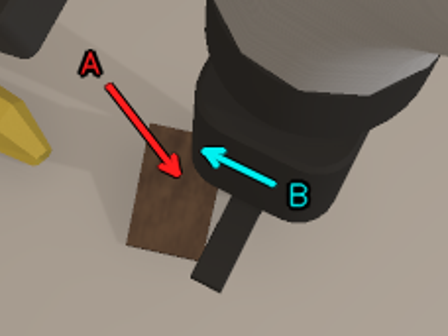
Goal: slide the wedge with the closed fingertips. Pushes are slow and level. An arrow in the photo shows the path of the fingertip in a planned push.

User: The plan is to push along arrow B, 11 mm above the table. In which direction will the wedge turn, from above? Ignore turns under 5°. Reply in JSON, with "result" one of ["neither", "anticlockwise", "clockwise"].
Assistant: {"result": "anticlockwise"}
